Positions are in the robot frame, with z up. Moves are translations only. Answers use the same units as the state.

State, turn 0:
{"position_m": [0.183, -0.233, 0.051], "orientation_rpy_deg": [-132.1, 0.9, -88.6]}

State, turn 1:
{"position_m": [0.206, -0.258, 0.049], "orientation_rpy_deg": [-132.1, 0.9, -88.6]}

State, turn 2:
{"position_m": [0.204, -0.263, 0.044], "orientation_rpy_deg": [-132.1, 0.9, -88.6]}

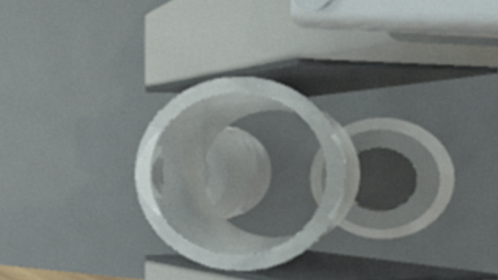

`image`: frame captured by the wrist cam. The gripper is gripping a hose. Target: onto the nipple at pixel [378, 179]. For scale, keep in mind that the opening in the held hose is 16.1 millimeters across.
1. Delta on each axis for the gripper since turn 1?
[-0.002, -0.005, -0.005]
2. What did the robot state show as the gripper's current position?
[0.204, -0.263, 0.044]
